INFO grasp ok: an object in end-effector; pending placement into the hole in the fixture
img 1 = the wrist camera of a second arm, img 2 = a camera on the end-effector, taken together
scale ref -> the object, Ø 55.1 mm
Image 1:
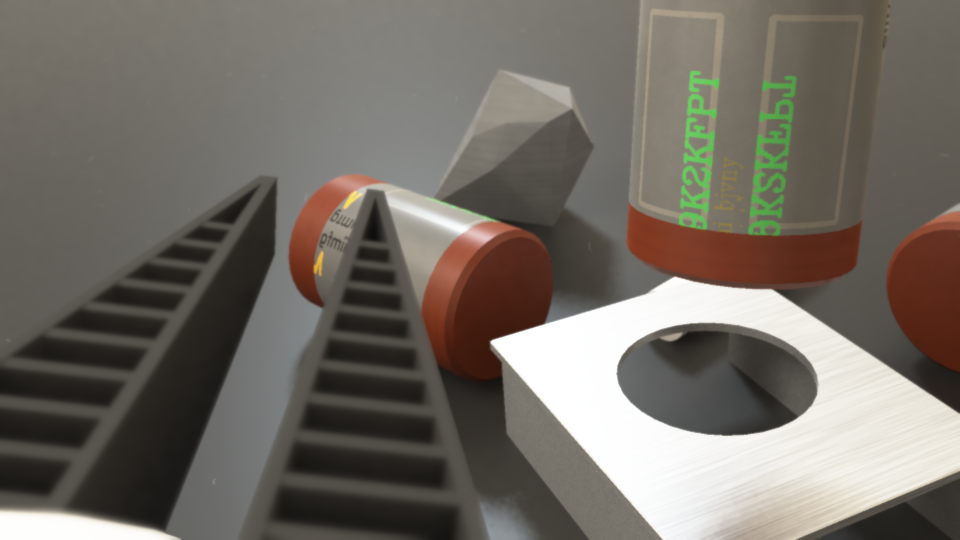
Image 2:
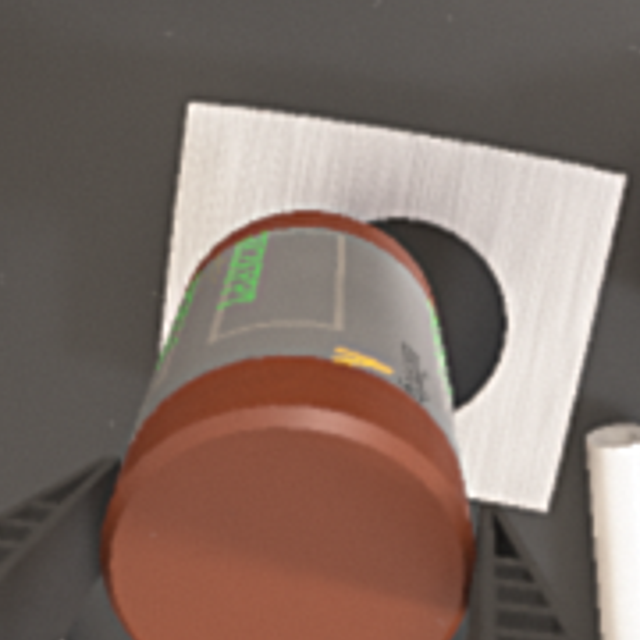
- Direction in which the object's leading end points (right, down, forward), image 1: [-0.01, 0.95, 0.30]
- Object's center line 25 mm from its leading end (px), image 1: (747, 157)
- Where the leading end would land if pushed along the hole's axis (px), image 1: (728, 414)
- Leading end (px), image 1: (738, 256)
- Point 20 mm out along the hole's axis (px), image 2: (391, 344)
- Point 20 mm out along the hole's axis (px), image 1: (718, 314)
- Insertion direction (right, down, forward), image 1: [0.07, 0.88, 0.48]
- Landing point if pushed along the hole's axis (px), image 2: (337, 283)
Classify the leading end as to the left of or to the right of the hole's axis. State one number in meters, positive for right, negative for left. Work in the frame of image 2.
-0.0154
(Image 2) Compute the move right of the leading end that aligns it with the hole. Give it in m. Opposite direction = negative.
0.0154
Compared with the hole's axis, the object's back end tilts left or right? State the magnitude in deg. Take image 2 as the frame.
6° right
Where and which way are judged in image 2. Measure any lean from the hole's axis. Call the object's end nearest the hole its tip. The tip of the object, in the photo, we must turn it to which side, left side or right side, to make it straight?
right
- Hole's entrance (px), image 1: (715, 374)
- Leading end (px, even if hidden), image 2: (307, 329)
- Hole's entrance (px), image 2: (398, 324)
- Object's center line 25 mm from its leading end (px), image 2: (302, 382)
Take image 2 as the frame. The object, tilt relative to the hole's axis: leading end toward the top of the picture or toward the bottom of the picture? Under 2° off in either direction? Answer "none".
Up
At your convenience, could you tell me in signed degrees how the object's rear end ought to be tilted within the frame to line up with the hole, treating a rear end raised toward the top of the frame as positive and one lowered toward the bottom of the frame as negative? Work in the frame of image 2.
+10°
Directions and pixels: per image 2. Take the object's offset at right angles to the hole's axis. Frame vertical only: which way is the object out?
Toward the top
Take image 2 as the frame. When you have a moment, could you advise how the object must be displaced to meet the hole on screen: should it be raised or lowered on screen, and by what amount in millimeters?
Lowered, 11.2 mm
